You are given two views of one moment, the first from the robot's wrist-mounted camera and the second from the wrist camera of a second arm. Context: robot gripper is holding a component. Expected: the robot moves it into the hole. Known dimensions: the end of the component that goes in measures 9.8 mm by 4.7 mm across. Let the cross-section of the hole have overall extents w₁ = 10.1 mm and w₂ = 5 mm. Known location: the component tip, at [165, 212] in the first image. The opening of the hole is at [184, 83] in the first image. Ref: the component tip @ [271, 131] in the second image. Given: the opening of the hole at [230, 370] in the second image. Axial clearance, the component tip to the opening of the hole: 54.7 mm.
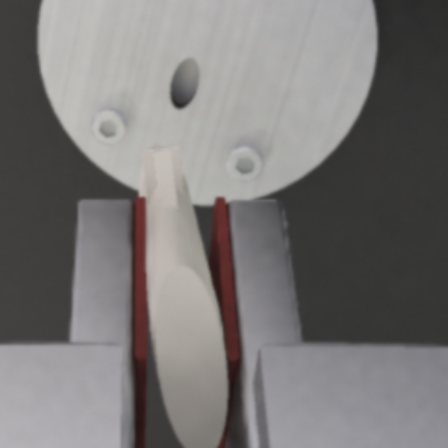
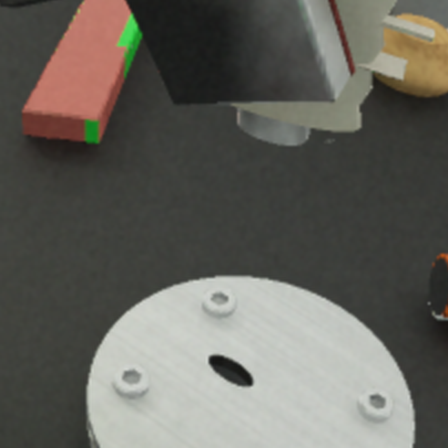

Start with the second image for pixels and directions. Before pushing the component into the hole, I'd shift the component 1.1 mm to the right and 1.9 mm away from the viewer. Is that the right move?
No. Swing the component's back end 9.9° away from the viewer, pivoting on its tip. Roll it 20.8° clockwise, as seen from its back end. Then make that move, and push it straight in.
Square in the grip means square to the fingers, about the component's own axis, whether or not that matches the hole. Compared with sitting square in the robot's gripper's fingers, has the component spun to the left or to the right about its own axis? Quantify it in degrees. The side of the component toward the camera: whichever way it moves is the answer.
right, 7.5°
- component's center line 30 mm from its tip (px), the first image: [185, 330]
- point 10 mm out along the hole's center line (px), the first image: [179, 100]
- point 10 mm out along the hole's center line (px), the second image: [238, 335]
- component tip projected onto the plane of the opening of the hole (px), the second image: [223, 377]
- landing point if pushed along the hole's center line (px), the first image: [195, 87]
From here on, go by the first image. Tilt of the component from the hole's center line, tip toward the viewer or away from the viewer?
away
